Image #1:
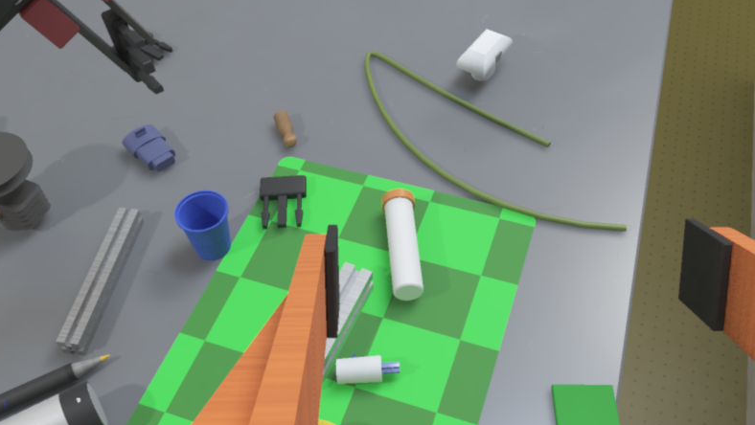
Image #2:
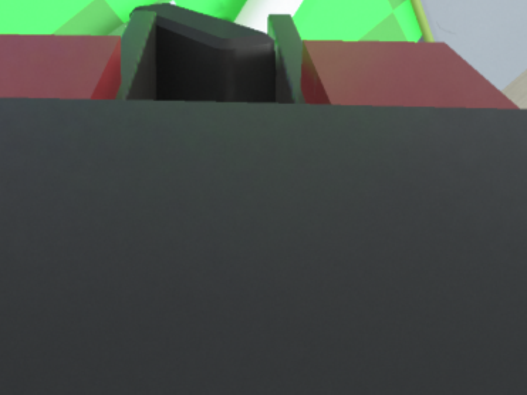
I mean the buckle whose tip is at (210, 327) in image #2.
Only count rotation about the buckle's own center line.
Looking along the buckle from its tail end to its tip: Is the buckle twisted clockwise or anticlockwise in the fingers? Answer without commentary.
anticlockwise
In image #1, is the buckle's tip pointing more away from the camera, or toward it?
toward
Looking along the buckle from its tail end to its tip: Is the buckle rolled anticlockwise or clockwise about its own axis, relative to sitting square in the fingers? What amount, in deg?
anticlockwise, 24 degrees
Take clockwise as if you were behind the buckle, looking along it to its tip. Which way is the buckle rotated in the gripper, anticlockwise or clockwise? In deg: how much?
anticlockwise, 24 degrees
